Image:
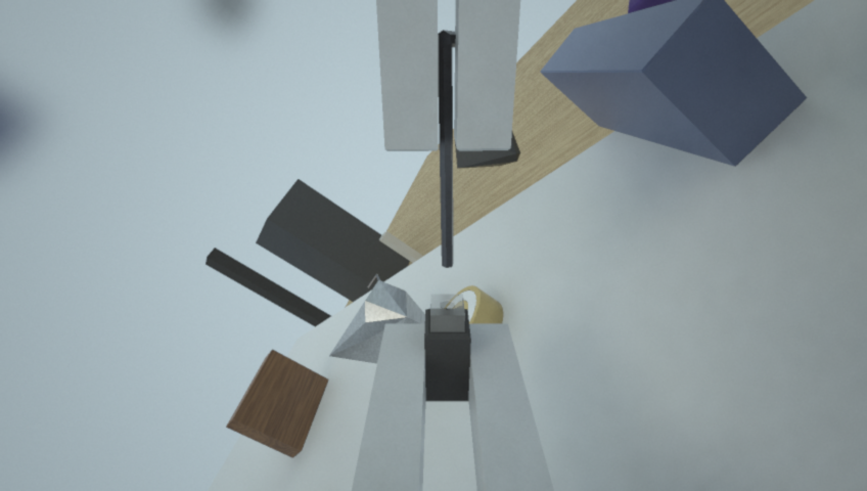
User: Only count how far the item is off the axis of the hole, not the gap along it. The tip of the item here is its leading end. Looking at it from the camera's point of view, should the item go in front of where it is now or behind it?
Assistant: front

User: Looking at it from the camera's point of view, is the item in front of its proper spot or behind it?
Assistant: behind
